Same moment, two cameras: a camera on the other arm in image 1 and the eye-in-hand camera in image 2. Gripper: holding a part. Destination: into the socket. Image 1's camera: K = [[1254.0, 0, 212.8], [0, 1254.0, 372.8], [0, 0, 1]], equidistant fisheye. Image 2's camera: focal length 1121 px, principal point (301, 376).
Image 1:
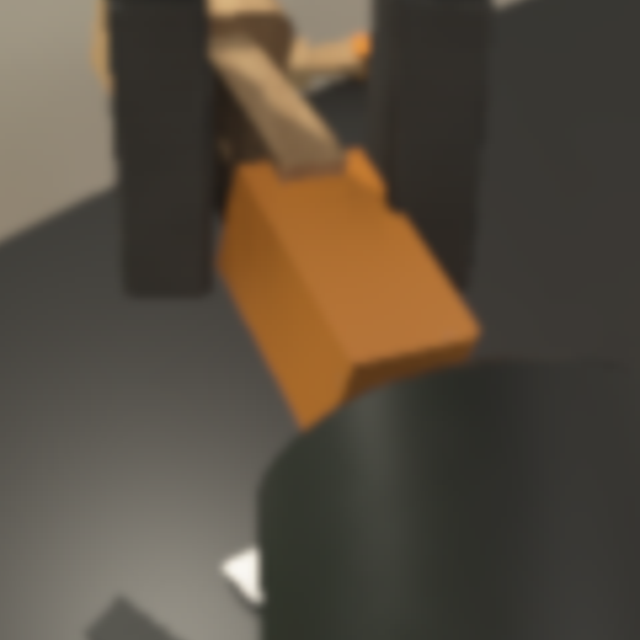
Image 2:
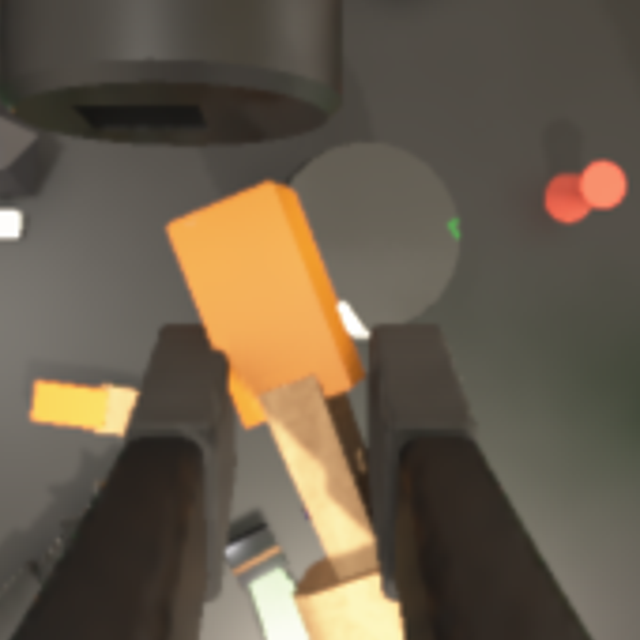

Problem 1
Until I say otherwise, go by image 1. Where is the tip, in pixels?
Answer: (398, 395)

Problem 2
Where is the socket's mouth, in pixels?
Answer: (527, 479)

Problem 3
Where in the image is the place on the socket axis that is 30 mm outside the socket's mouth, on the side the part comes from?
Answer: (480, 214)

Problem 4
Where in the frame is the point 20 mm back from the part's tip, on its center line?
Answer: (305, 239)

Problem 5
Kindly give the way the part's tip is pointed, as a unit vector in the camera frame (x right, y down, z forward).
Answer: [0.37, 0.75, -0.55]

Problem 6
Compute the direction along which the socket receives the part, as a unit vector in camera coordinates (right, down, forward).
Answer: [0.01, 0.81, -0.58]

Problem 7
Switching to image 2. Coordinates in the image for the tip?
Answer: (231, 205)

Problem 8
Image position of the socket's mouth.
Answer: (143, 118)

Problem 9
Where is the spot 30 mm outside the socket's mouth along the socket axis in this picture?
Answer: (144, 378)

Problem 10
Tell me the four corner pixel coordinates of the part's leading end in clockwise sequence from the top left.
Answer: (168, 223), (269, 181), (290, 188), (198, 227)

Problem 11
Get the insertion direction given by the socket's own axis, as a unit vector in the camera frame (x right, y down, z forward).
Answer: [0.00, -1.00, -0.03]

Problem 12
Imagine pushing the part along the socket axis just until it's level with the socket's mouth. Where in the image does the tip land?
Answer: (231, 120)

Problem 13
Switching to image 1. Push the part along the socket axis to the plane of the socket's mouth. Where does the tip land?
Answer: (408, 491)

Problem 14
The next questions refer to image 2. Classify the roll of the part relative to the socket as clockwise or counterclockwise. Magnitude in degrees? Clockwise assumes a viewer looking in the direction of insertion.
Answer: 11° counterclockwise

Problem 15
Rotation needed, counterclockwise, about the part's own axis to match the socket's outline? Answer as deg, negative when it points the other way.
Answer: -11

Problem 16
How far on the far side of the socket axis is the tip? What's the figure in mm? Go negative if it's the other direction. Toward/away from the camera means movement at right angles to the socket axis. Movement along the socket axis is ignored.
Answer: +0.5

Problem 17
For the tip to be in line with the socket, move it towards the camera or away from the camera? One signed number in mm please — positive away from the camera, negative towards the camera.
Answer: -0.5

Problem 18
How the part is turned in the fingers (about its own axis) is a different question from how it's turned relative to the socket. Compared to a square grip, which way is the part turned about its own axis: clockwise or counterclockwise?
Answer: counterclockwise

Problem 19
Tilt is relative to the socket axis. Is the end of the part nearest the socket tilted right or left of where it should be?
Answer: left

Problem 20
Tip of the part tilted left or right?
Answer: Left
